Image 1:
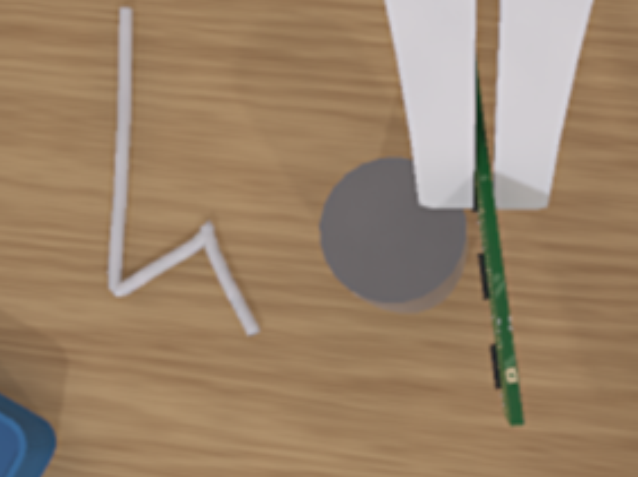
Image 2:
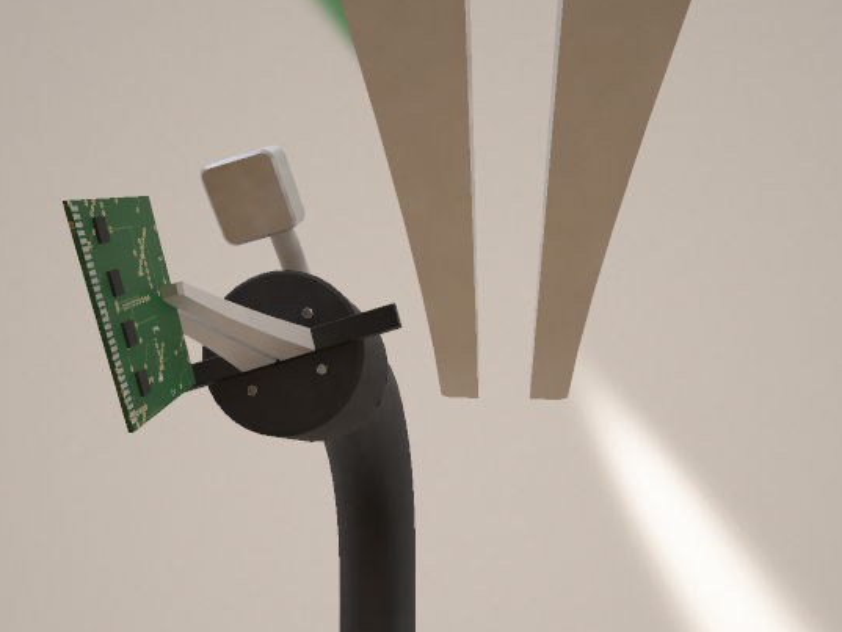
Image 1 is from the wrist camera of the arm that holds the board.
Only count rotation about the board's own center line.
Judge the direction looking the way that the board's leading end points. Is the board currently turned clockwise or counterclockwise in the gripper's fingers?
counterclockwise

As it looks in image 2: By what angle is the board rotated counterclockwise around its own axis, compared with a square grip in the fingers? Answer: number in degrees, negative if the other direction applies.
-9

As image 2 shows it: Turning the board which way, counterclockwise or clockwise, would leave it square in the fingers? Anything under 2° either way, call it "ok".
counterclockwise

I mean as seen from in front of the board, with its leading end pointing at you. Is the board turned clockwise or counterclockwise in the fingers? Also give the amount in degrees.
9° clockwise
